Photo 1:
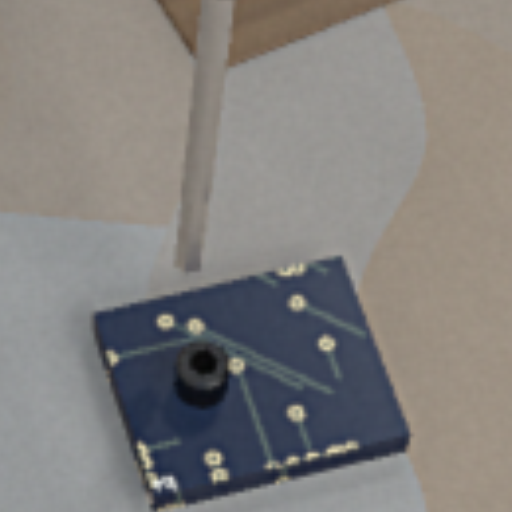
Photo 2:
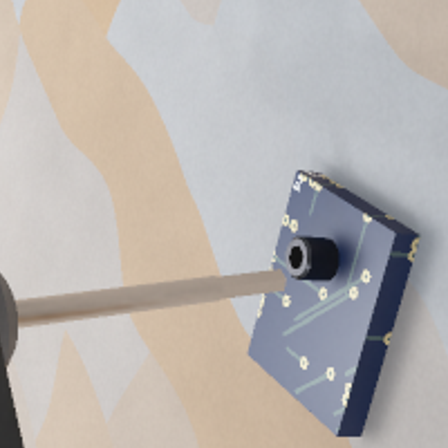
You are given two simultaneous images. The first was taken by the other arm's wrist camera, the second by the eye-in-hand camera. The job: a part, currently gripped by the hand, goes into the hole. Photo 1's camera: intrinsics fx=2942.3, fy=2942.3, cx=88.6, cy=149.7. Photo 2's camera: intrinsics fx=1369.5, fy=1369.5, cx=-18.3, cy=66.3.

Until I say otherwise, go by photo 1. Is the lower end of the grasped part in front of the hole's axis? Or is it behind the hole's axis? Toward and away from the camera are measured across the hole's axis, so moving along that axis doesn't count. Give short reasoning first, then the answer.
Photo 1: tip at (188, 264), hole at (203, 362)
Photo 2: tip at (279, 280), hole at (296, 257)
Let g be the gap along the axis, d the offset away from photo 1's camera, and s the offset to the right in photo 1
s ≈ -2.5 mm
In photo 1 it looks 9.6 mm out along the axis: 0.5 g + 0.86 d + 0.01 s = 9.6
In photo 2 it looks 1.9 mm out along the axis: 0.82 g - 0.43 d + 0.39 s = 1.9
Solving: g = 7.2 mm, d = 7.0 mm
Final answer: behind
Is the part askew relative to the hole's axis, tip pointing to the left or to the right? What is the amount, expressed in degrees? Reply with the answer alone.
left, 1°
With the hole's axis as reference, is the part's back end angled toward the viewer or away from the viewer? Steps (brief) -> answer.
If it were straight, the part would be seen about 32° from end-on
It's seen about 44° from end-on
Its back end leans 44 - 32 = 12° away from the viewer, so its tip points toward the viewer
Final answer: away
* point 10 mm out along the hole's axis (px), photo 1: (208, 311)
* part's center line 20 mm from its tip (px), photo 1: (204, 121)
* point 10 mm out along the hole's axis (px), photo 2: (229, 252)
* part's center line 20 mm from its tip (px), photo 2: (146, 297)
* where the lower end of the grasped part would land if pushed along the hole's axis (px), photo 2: (328, 283)
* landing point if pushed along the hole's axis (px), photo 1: (184, 301)
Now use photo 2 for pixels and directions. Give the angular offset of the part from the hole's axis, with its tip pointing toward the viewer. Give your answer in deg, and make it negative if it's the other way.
-8
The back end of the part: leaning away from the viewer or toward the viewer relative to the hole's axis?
toward
